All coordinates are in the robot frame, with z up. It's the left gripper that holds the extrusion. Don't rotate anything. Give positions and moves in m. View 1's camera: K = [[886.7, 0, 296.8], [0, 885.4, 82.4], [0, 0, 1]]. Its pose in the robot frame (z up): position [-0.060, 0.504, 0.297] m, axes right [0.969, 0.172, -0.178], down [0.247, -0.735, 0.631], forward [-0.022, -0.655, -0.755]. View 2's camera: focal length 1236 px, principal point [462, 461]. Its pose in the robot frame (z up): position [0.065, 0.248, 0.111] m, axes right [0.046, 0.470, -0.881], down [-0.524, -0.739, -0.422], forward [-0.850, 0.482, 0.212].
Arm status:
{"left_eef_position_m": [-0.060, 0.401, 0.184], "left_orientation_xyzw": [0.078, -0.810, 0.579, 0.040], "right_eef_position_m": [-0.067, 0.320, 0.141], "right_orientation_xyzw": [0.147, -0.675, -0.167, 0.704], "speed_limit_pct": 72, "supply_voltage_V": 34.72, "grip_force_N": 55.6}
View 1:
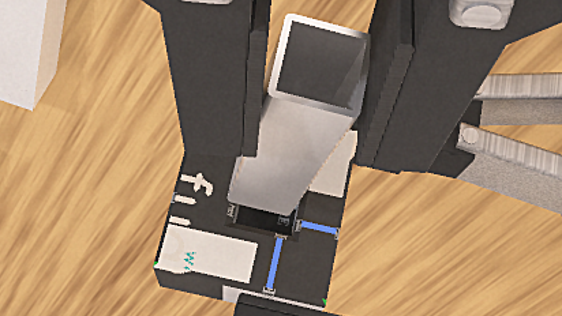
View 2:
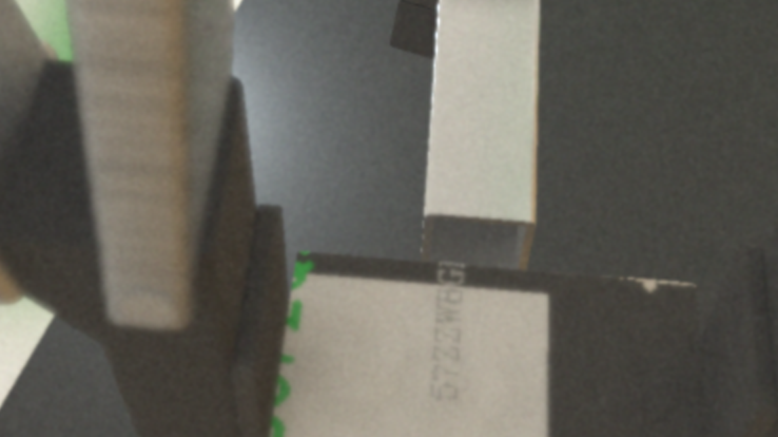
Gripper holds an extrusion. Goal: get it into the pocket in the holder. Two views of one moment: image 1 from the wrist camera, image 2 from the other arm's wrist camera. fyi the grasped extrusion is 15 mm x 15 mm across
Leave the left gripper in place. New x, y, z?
[-0.060, 0.401, 0.184]
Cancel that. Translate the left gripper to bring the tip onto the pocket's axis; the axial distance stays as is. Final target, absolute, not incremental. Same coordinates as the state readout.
[-0.058, 0.401, 0.183]
